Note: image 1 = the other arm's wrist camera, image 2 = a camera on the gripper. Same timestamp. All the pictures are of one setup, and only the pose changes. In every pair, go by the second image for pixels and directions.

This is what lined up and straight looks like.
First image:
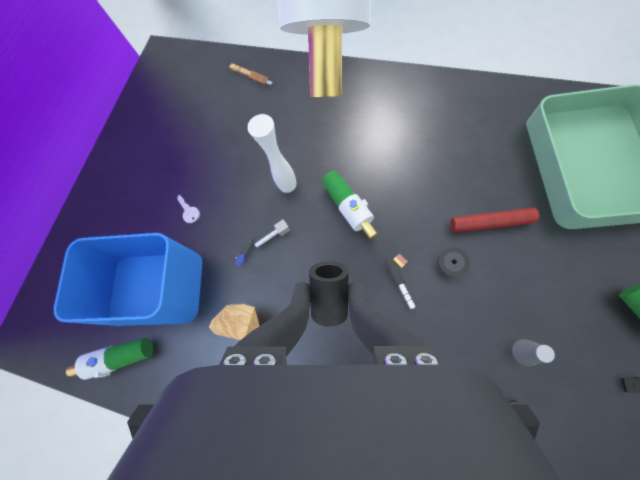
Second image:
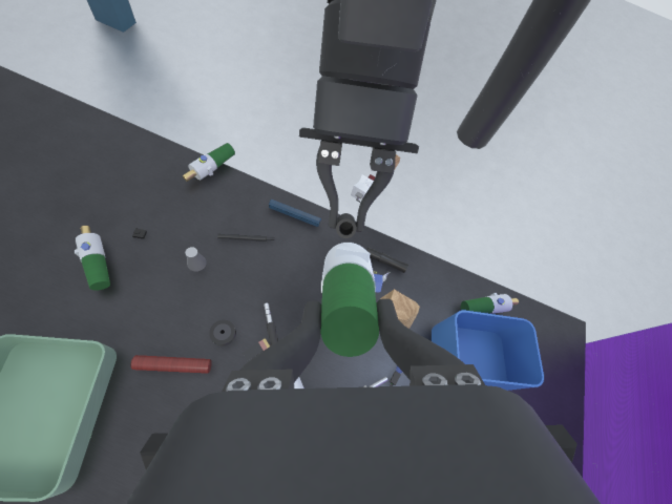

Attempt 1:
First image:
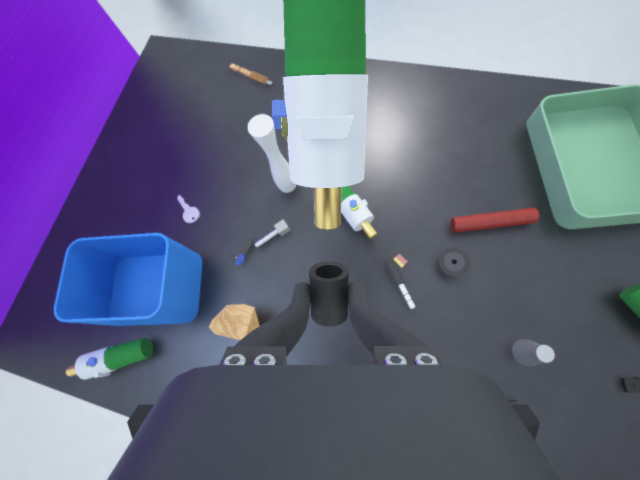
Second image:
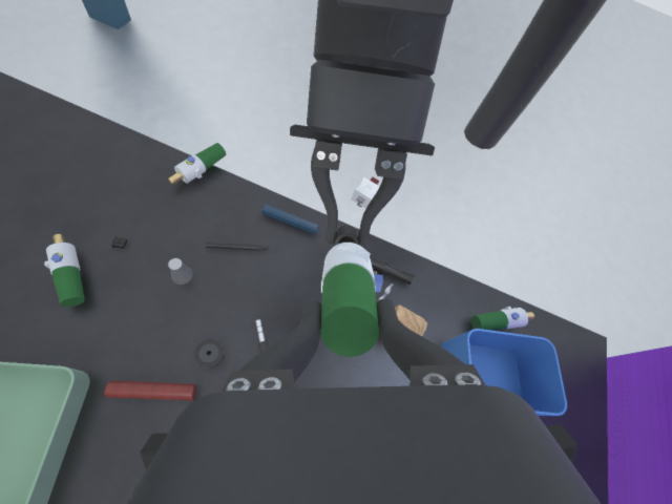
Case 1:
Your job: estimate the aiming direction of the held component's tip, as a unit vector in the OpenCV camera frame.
[0.02, -0.34, 0.94]
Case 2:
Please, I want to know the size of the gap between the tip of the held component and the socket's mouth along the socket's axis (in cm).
2.23 cm

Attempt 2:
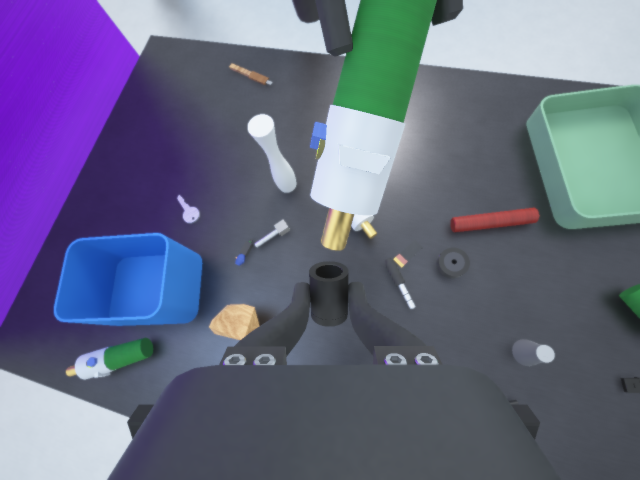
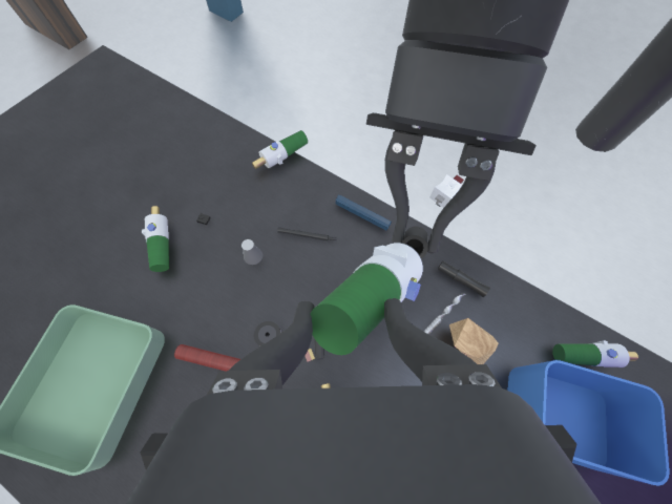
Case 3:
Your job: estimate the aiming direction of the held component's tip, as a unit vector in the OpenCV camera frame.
[0.50, -0.33, 0.80]
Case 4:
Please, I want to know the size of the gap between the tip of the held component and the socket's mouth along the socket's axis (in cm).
1.17 cm
